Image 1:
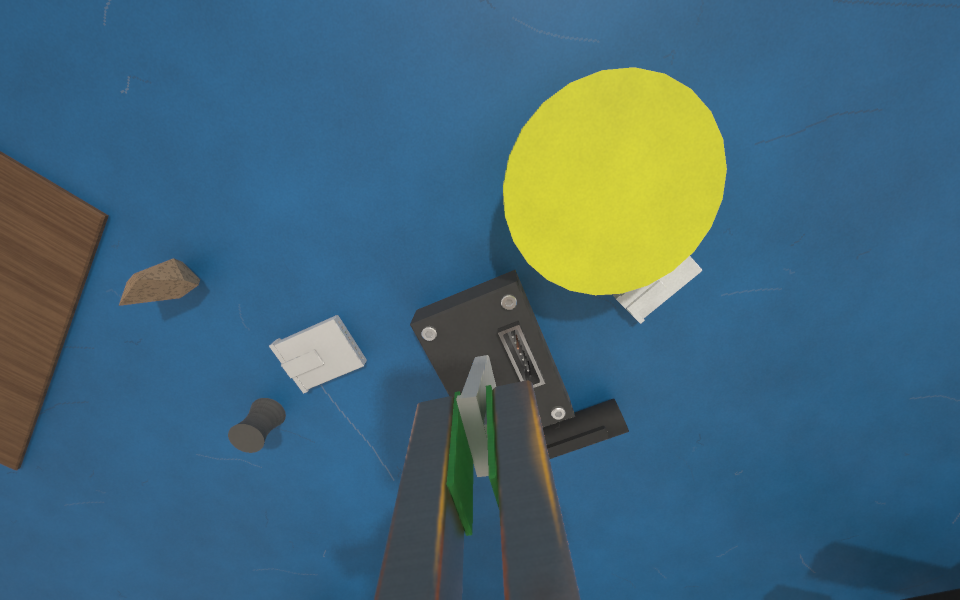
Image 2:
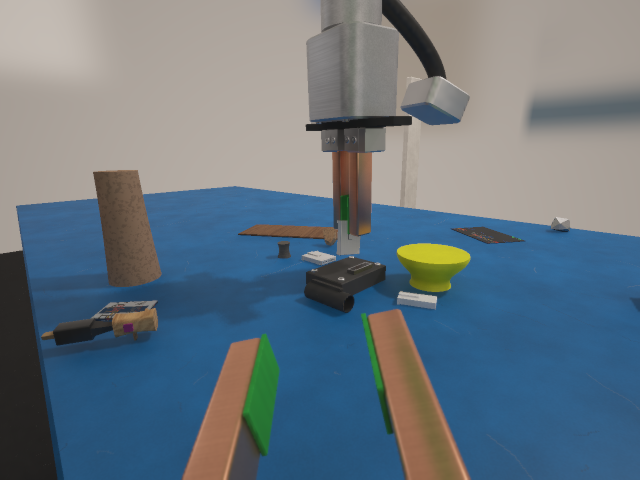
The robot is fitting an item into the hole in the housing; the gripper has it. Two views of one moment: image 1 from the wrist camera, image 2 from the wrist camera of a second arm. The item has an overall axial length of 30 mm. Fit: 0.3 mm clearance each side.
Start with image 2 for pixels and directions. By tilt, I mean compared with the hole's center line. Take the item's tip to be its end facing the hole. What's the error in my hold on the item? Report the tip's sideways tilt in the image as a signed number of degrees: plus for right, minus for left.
-3°
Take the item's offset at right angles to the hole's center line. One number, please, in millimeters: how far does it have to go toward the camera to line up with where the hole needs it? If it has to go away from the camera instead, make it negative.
+7.8 mm
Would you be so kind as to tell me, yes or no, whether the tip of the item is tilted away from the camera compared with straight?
No
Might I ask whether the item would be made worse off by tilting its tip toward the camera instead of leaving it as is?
Yes
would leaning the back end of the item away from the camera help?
no
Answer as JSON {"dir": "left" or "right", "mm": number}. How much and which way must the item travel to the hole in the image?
{"dir": "right", "mm": 10.6}
